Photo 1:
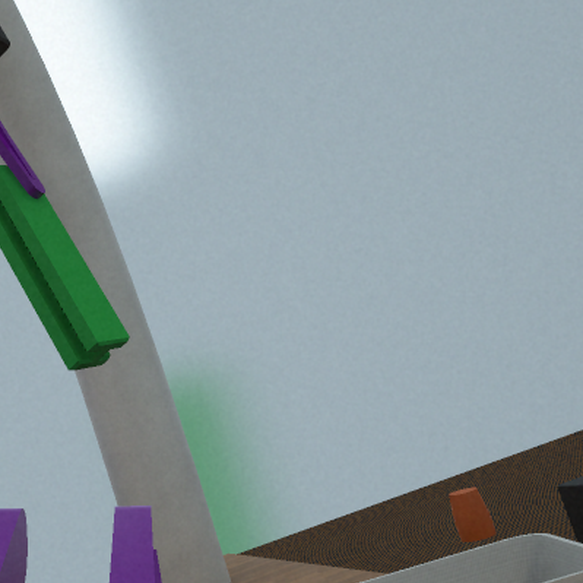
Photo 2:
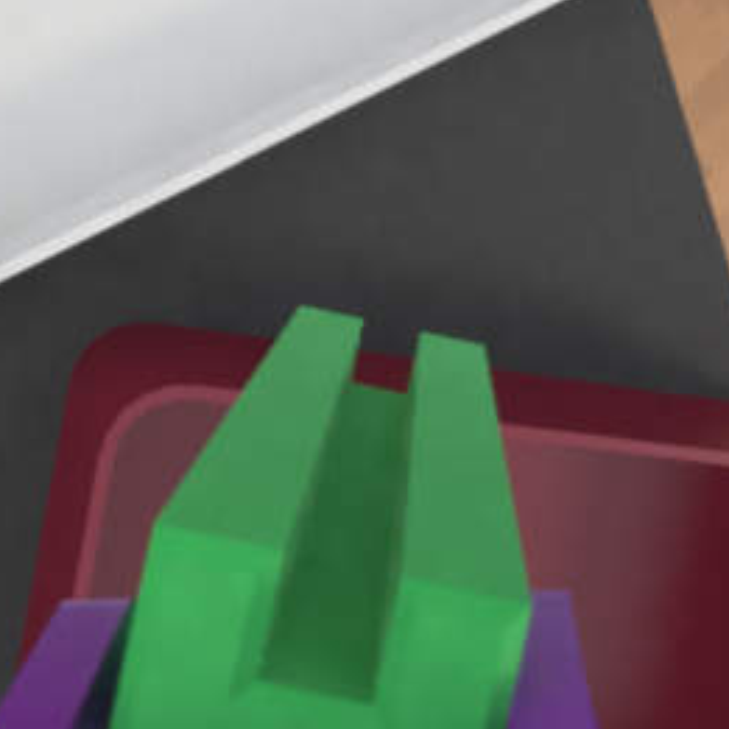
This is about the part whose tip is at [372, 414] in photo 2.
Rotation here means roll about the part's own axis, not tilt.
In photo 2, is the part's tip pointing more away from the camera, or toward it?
away

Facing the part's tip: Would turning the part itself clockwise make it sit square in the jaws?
yes

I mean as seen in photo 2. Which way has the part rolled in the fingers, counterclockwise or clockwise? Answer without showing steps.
clockwise

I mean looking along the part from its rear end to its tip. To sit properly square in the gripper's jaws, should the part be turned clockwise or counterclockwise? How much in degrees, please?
counterclockwise, 14 degrees

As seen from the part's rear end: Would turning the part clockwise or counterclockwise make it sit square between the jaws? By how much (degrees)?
counterclockwise, 14 degrees
